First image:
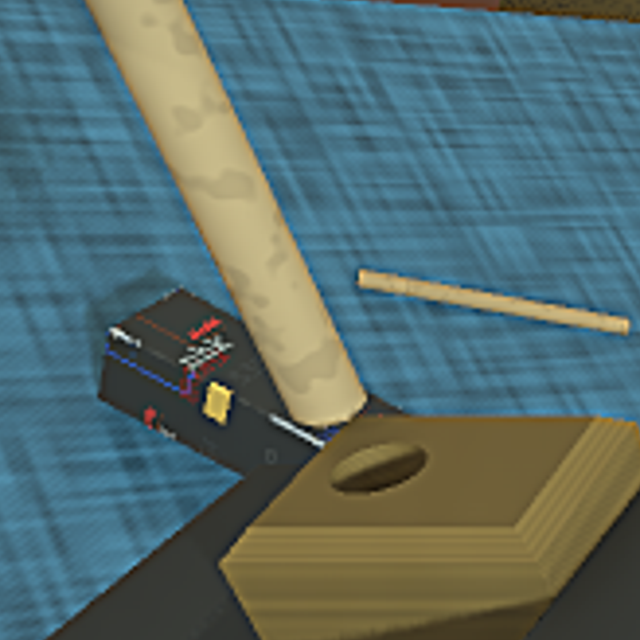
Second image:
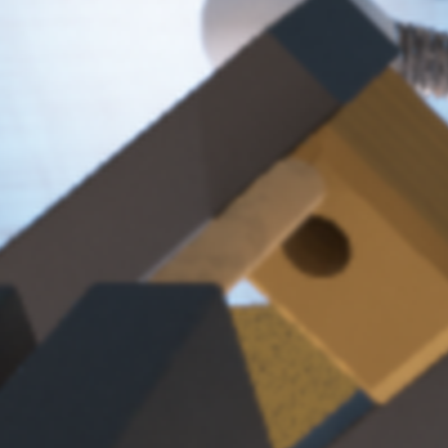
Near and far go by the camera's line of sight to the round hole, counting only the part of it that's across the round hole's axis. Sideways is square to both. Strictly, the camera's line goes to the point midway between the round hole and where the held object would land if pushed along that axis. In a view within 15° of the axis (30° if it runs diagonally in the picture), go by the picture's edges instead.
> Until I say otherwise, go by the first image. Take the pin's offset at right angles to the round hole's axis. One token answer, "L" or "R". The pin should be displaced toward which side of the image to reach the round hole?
R

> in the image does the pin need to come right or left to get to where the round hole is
right

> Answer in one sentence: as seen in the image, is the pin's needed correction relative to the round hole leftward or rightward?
Its needed correction is rightward.

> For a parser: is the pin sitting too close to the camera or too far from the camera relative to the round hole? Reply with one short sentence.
It is too far from the camera.
